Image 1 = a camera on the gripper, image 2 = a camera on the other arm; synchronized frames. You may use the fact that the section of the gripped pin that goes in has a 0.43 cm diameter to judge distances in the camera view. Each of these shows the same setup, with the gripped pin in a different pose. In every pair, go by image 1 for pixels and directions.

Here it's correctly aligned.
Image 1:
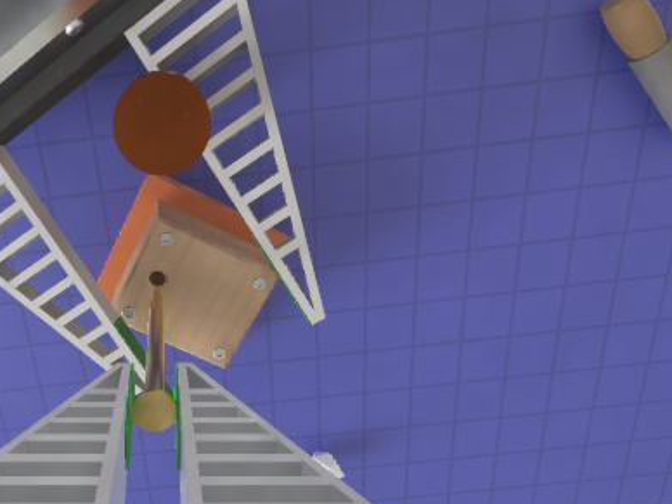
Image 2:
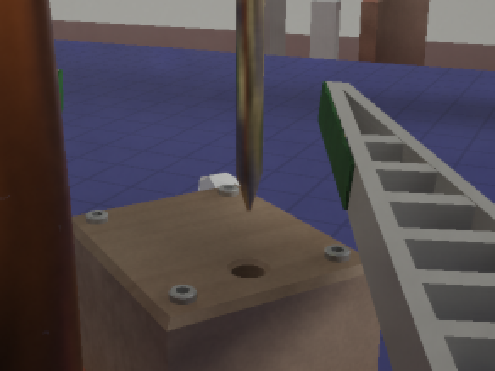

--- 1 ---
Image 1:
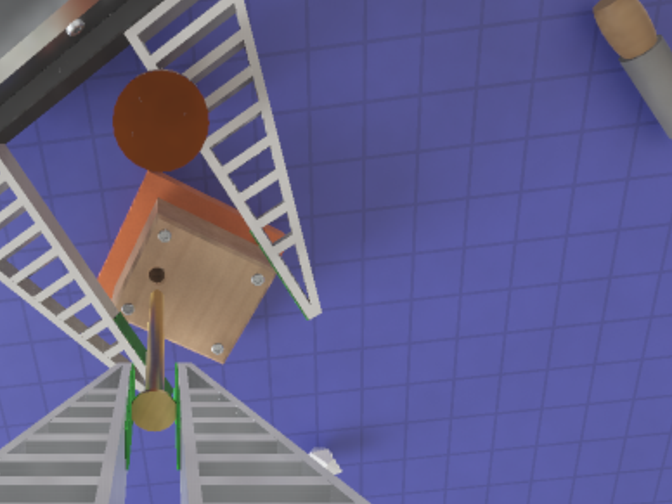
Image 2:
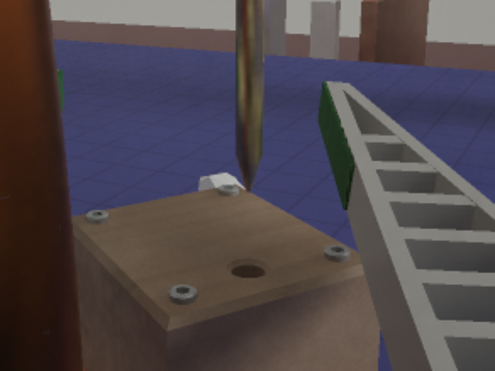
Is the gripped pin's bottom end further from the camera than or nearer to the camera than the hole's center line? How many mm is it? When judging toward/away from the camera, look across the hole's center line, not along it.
0.3 mm further

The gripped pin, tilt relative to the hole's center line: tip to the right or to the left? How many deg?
0.0°

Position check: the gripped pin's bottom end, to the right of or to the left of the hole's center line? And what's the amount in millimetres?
0.3 mm right
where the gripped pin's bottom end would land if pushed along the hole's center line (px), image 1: [157, 276]
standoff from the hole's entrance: 13.2 mm

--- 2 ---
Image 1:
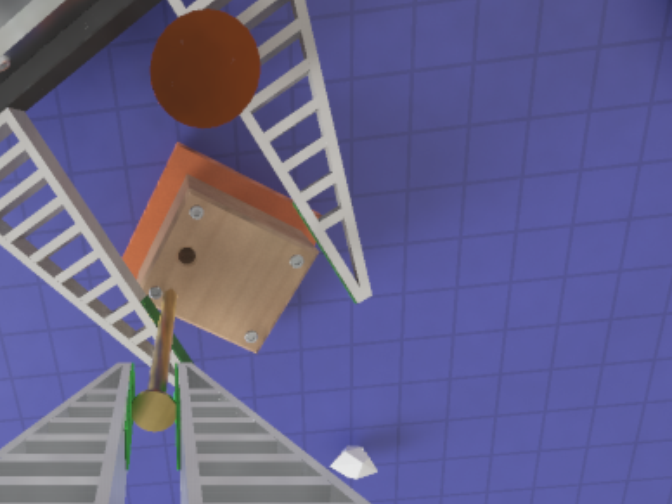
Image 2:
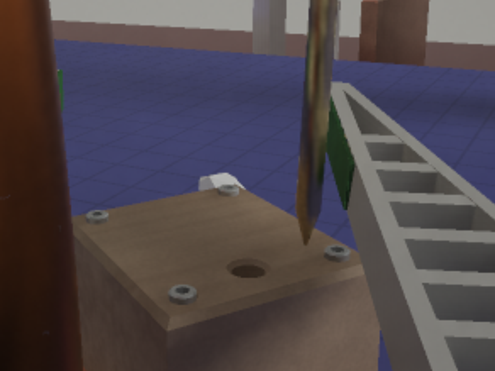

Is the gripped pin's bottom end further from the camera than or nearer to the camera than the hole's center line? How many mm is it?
10.4 mm further

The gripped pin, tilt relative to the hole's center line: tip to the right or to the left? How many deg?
2.5° right

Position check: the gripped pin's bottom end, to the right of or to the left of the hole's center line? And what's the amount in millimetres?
5.2 mm left
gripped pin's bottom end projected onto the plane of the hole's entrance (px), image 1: [171, 287]
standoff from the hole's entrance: 1.5 mm
